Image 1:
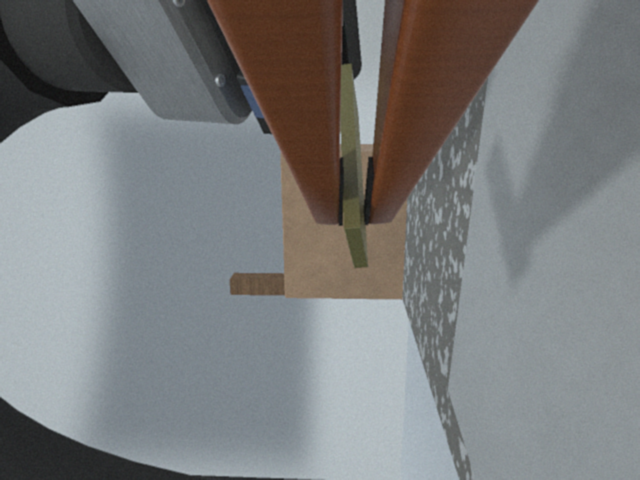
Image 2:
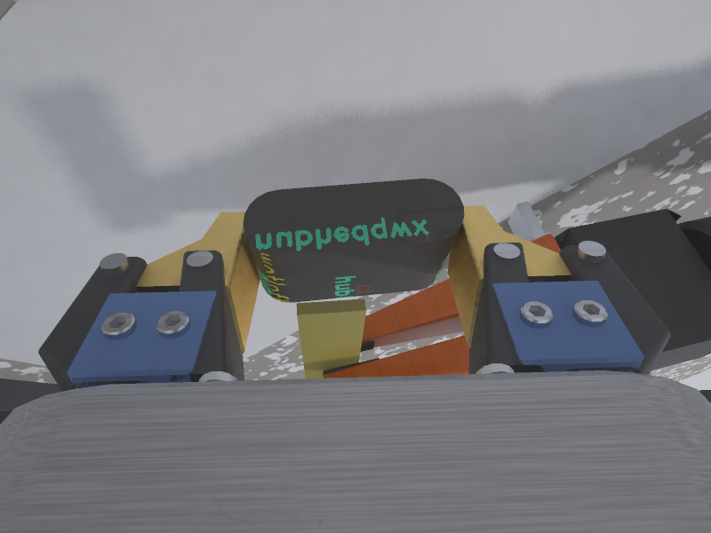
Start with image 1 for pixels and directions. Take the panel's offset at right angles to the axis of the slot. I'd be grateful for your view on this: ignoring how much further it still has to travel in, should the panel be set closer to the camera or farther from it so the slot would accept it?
farther
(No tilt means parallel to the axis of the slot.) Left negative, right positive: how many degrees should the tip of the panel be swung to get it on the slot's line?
-5°
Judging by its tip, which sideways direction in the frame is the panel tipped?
Right
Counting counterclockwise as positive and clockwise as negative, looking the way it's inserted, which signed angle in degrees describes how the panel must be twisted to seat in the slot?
-2°
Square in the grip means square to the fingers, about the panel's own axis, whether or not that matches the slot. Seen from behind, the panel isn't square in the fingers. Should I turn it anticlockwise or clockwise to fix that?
clockwise
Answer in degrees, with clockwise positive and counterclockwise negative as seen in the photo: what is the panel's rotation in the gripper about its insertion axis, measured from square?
-9°
